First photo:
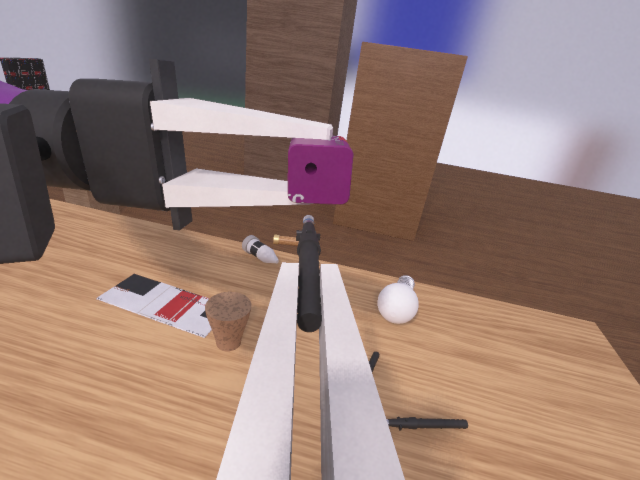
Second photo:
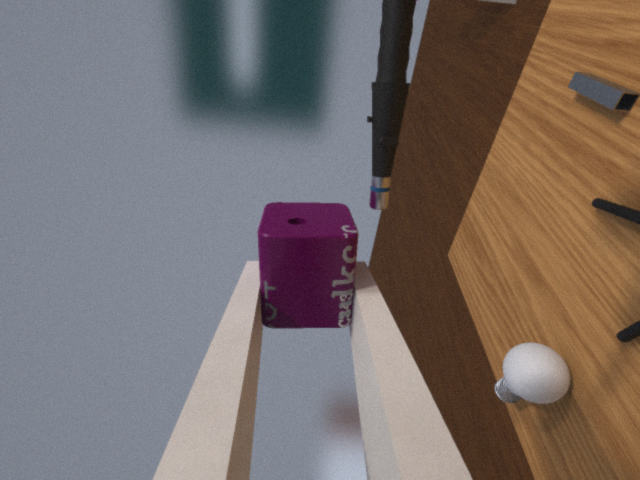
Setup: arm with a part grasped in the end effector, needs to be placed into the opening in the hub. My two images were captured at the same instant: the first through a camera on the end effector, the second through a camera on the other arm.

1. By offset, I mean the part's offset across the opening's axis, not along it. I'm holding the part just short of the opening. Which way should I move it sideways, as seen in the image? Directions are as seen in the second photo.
Left.
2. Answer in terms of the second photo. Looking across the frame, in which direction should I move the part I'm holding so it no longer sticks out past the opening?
To the left.
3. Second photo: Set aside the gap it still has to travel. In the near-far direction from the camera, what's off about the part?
It's too far from the camera.
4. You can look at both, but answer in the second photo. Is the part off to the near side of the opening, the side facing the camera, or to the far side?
far
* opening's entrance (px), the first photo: [311, 168]
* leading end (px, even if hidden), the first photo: [308, 219]
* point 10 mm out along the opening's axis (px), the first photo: [311, 173]
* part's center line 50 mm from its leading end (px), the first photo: [308, 260]
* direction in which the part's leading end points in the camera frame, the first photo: [-0.03, -0.44, 0.90]
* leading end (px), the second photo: [378, 207]
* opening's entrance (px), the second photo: [296, 221]
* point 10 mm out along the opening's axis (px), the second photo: [297, 193]
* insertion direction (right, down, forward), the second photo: [-0.03, 0.91, 0.41]
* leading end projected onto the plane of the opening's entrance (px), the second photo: [376, 222]
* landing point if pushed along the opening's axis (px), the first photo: [308, 216]
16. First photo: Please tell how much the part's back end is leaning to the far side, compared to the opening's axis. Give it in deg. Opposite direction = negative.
0
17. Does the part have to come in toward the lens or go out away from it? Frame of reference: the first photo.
in
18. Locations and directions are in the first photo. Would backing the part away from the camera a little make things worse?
Yes
